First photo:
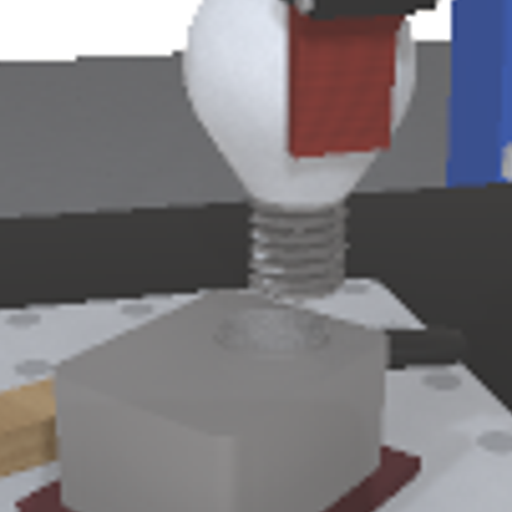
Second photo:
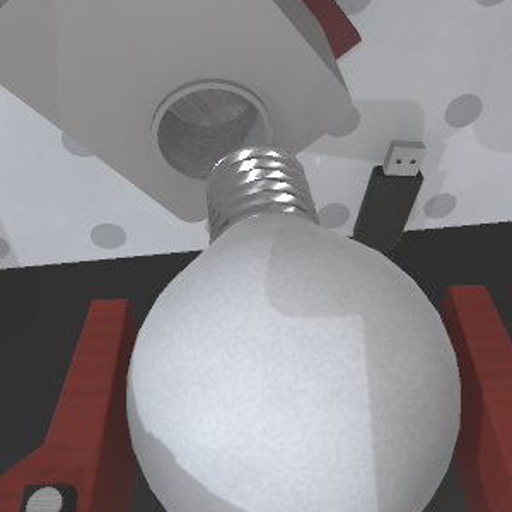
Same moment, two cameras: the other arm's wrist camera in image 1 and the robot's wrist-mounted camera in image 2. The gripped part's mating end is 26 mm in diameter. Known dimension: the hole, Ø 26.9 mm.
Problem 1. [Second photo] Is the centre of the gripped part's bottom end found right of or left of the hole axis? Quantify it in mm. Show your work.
Leading end at (256, 184), hole at (212, 137)
Gap along the axis ≈ 7.7 mm
Pushed straight in, it lands at (253, 165)
Its miss has a component of 36.0 px right
Scale that way ≈ 3.95 px/mm
Offset = 36.0 / 3.95 = 9.1 mm
=> Right, 9.1 mm
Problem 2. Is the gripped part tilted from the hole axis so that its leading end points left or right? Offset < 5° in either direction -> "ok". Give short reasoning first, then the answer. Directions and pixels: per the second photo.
Leading end at (256, 184)
50 mm back along its center line: (284, 345)
If it were straight, that would be at (284, 344)
The difference has a component of 0.2 px right
At about 5.16 px/mm, that's 0.2 / 5.16 = 0.0 mm
Its rear end leans asin(0.0 / 50) = 0° that way
=> ok
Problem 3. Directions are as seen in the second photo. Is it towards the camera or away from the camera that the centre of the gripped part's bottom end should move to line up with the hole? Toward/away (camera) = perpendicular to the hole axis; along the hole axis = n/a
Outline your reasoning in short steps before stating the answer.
The second photo: leading end at (256, 184), hole at (212, 137)
The first photo: leading end at (297, 283), hole at (272, 328)
Let g be the gap along the axis, d the offset away from the second photo's camera, and s the offset to the right in the second photo
s ≈ 9.1 mm
In the second photo it looks 12.3 mm out along the axis: 0.56 g + 0.83 d - 0.04 s = 12.3
In the first photo it looks 11.8 mm out along the axis: 0.92 g + 0.14 d + 0.38 s = 11.8
Solving: g = 7.5 mm, d = 10.2 mm
=> Towards
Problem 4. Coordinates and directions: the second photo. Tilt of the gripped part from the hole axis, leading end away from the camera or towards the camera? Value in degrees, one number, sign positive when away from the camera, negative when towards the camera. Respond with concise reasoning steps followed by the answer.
If it were straight, the gripped part would be seen about 39° from end-on
It's seen about 39° from end-on
Its rear end leans 39 - 39 = 0°
=> 0
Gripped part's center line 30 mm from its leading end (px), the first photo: (299, 175)
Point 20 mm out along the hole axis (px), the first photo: (273, 255)
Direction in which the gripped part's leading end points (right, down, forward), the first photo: [0.03, 0.96, 0.28]
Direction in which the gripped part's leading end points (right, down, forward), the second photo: [-0.13, -0.71, 0.70]
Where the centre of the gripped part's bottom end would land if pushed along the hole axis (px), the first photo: (296, 310)
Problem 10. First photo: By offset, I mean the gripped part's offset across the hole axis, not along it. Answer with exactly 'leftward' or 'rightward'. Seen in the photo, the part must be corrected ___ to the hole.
leftward
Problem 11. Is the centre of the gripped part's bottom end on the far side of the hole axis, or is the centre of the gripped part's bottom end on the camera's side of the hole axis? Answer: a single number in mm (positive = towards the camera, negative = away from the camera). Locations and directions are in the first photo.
-12.1
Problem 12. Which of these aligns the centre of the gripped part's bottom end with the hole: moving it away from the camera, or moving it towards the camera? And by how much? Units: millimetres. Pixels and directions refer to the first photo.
Towards, 12.1 mm
